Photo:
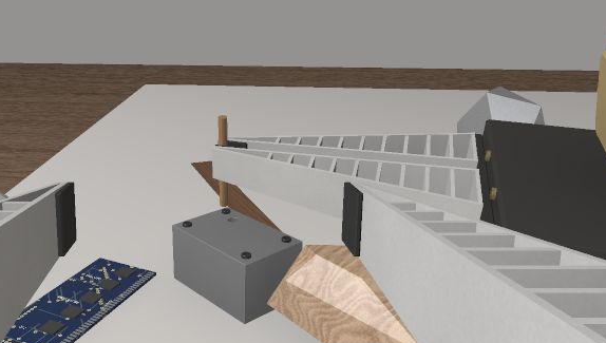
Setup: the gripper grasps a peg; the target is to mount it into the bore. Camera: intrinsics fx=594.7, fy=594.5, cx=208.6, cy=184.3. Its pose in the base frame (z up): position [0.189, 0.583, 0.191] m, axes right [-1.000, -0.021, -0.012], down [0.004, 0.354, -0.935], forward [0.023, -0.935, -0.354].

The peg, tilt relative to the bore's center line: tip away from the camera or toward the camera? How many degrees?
away, 10 deg
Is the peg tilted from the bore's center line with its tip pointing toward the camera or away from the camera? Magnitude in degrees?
away, 10 deg
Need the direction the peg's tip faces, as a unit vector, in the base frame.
[-0.01, -0.17, -0.99]
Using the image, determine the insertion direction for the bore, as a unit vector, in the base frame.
[0.00, 0.00, -1.00]
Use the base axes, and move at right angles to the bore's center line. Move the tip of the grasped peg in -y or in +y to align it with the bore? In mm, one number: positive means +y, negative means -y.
2.4
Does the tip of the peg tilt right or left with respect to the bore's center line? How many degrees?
0 deg
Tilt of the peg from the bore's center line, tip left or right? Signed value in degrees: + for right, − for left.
0
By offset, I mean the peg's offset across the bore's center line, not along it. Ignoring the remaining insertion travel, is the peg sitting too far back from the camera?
Yes.
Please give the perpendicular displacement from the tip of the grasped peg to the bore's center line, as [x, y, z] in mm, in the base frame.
[-4.7, 2.4, 0.0]
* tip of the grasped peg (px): [223, 204]
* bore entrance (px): [233, 219]
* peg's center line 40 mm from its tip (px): [222, 134]
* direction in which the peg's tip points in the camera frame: [0.02, 0.86, 0.50]
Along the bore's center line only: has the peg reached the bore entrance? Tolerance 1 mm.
no
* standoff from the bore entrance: 7.4 mm
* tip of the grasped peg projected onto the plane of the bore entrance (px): [223, 217]
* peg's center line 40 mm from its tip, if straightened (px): [223, 129]
